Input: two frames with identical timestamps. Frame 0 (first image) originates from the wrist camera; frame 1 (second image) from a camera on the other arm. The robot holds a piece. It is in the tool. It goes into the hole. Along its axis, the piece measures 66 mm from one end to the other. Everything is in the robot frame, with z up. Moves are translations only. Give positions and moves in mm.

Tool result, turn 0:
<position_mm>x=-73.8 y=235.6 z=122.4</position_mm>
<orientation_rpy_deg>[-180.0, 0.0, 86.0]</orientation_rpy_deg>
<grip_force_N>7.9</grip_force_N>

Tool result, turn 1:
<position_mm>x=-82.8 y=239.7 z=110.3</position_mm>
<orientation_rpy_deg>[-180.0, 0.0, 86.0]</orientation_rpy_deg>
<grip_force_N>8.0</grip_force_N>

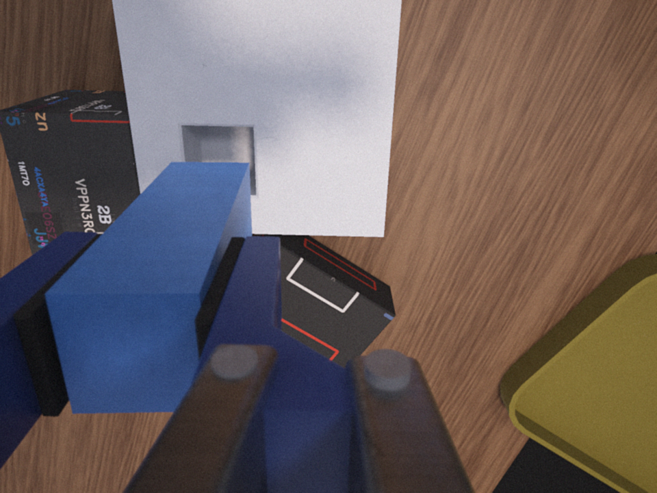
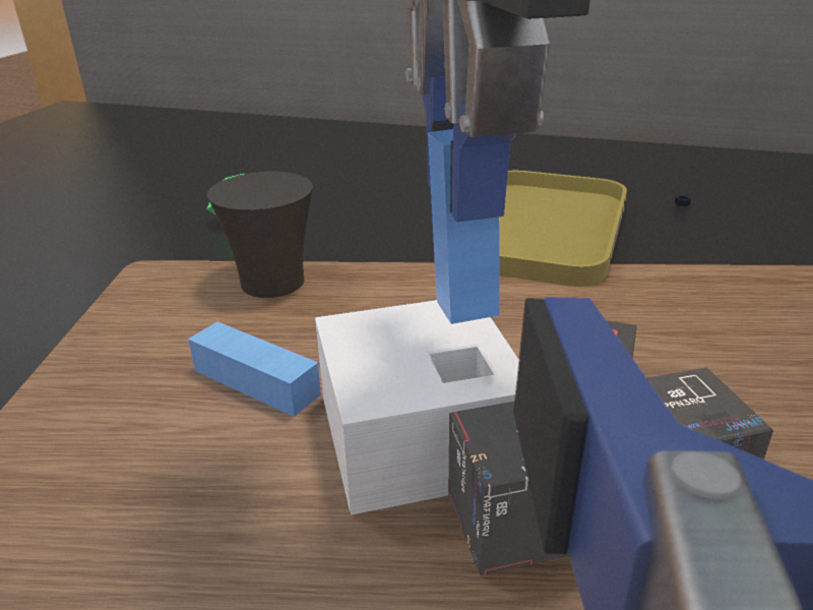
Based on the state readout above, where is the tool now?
x=-82.8 y=239.7 z=110.3
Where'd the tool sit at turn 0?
x=-73.8 y=235.6 z=122.4
